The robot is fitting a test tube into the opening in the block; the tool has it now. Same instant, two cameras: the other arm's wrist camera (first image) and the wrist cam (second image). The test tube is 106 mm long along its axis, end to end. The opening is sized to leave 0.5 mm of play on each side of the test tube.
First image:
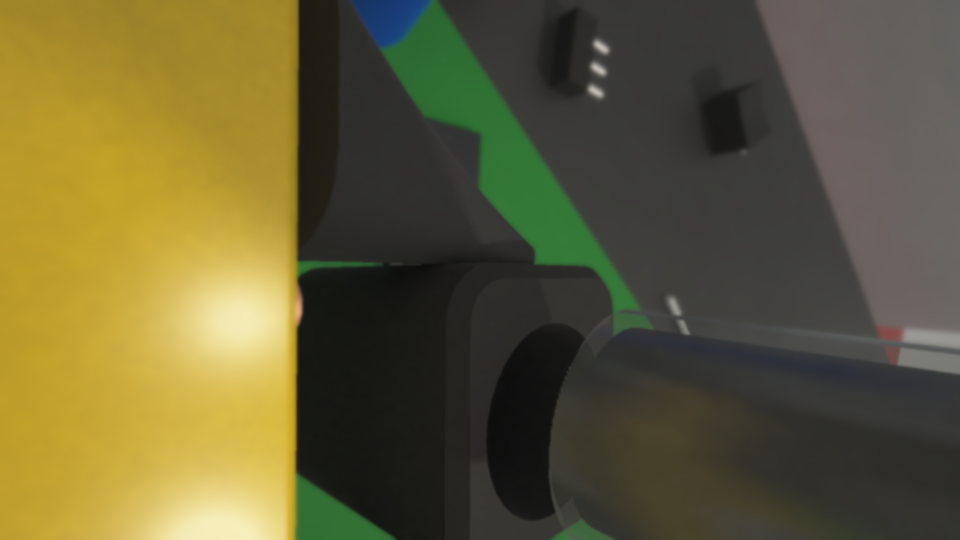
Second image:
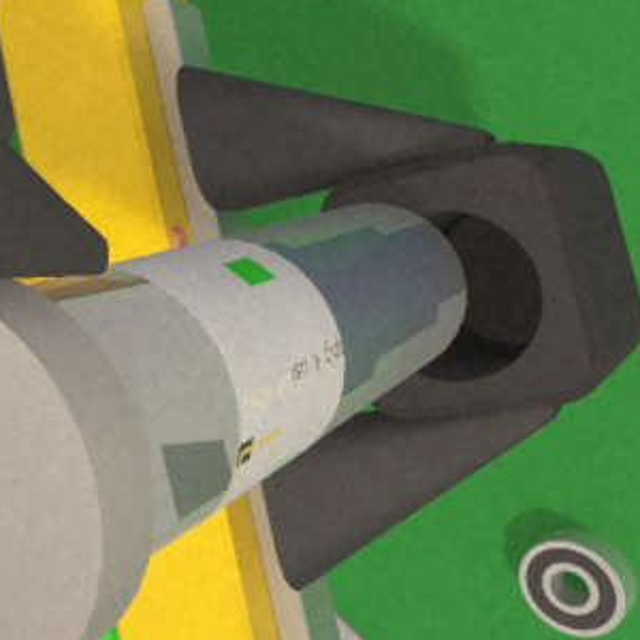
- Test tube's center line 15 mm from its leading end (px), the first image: (753, 465)
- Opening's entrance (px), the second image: (446, 296)
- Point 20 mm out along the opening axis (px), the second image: (408, 309)
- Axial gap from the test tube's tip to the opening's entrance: 13.1 mm
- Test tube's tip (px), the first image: (612, 422)
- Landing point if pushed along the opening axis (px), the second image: (402, 280)
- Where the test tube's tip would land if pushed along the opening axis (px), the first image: (524, 401)
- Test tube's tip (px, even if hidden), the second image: (376, 287)
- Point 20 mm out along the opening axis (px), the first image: (692, 454)
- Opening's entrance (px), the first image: (552, 418)
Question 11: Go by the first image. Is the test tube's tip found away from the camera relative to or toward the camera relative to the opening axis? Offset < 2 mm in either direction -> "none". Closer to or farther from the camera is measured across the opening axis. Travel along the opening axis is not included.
Toward
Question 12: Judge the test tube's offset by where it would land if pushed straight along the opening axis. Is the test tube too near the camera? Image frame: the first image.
Yes
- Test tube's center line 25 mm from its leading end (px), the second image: (316, 314)
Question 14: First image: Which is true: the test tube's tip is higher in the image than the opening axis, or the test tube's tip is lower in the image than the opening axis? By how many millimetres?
1.4 mm higher
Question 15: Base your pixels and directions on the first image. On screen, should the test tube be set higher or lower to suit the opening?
lower
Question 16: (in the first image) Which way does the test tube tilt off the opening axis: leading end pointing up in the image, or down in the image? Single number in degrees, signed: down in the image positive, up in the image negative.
-3
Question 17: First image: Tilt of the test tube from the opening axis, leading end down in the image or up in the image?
Up
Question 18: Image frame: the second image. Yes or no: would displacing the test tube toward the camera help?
Yes
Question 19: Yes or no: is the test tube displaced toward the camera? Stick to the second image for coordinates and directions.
No
